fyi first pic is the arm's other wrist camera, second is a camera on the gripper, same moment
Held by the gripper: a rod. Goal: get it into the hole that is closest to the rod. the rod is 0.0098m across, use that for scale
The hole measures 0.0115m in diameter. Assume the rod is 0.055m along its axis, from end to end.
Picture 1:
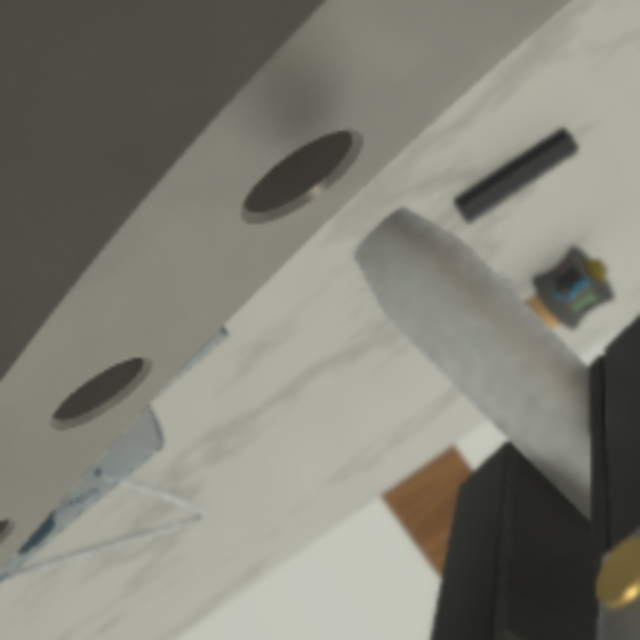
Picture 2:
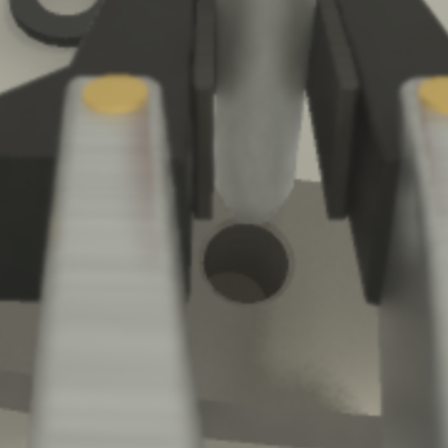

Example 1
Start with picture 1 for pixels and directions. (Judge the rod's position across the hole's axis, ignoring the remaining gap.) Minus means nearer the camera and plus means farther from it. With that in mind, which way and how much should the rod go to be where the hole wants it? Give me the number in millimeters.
-4.5 mm
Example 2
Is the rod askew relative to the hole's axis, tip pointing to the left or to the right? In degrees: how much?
left, 9°
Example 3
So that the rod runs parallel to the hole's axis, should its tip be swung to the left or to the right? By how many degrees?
right, 9°
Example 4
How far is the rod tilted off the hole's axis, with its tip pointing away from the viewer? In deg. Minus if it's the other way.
-5
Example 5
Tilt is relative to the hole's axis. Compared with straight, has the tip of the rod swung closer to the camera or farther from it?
closer
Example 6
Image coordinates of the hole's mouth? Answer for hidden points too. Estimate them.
x=302, y=178
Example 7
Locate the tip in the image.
x=379, y=232
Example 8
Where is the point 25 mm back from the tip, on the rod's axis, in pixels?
x=572, y=427
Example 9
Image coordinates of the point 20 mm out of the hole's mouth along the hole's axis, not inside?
x=430, y=360
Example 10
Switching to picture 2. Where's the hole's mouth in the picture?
x=246, y=261
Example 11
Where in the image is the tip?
x=252, y=202
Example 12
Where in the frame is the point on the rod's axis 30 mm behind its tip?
x=262, y=41
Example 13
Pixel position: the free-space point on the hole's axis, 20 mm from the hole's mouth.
x=269, y=199
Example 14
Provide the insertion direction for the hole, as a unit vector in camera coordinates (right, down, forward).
[-0.09, 0.56, 0.83]
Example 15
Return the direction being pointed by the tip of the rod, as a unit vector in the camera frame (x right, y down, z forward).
[0.00, 0.68, 0.73]
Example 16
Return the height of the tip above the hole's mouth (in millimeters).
7.0 mm
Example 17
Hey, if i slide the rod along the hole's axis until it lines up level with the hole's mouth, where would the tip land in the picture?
x=245, y=223
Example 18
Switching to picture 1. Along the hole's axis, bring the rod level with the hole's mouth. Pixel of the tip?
x=338, y=173
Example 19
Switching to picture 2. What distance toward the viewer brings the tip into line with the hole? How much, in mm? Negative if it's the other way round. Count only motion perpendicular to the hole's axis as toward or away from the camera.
5.1
